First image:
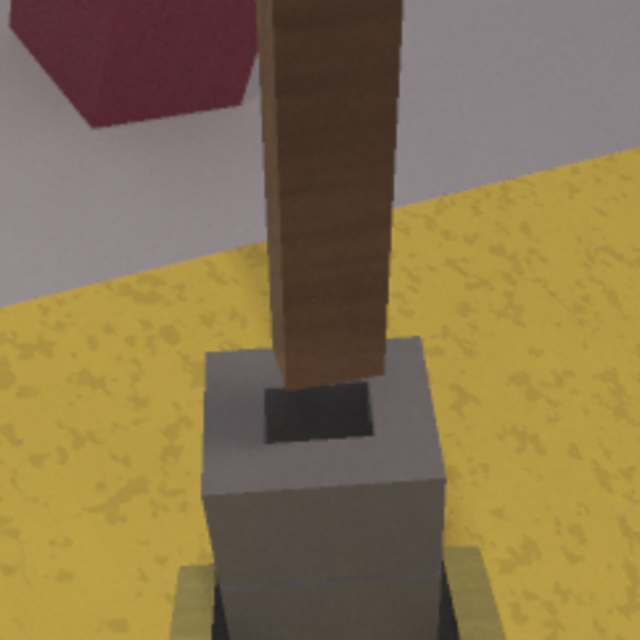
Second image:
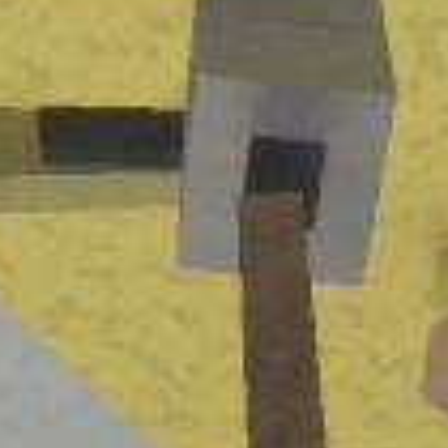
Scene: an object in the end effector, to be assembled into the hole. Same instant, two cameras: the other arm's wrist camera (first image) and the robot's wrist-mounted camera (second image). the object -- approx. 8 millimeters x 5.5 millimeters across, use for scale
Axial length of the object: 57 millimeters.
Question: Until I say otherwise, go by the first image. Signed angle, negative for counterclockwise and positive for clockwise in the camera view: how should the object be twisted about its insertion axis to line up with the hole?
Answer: 10°
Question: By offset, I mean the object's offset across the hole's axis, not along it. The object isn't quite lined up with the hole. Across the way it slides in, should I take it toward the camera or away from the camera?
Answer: away
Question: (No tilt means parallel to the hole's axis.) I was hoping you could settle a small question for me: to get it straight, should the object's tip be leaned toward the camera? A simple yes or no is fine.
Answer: No
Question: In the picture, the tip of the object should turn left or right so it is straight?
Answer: right
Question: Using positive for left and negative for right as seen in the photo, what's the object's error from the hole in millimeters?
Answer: -1.1 mm
